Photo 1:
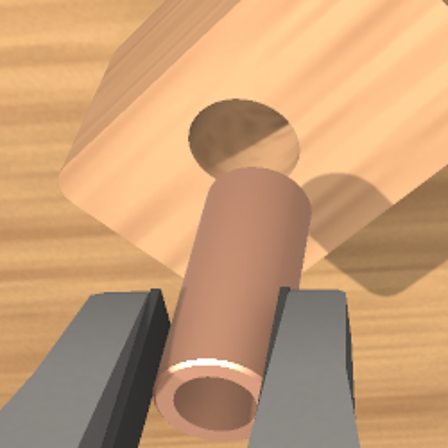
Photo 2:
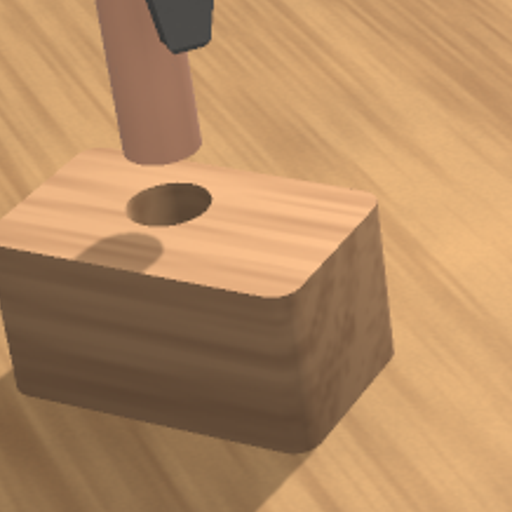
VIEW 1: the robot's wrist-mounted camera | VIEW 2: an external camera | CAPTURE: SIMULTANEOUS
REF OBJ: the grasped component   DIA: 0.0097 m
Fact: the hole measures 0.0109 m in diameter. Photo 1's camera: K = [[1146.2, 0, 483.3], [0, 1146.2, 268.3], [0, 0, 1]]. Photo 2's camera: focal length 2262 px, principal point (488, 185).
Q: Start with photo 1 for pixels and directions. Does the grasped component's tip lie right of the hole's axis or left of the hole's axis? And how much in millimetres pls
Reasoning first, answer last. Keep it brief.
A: Tip at (259, 208), hole at (244, 145)
Gap along the axis ≈ 9.7 mm
Pushed straight in, it lands at (273, 146)
Its miss has a component of 28.3 px right
Scale that way ≈ 10.34 px/mm
Offset = 28.3 / 10.34 = 2.7 mm
Answer: 2.7 mm right
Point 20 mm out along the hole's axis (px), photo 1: (208, 282)
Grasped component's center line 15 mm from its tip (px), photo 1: (233, 323)
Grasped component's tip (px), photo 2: (162, 146)
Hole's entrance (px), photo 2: (168, 204)
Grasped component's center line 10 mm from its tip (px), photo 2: (149, 73)
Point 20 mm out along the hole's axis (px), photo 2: (145, 61)
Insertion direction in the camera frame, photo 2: [0.07, 0.87, 0.50]
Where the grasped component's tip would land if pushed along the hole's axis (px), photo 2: (173, 214)

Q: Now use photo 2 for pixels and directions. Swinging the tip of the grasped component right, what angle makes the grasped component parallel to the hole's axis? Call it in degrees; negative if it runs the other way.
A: -1
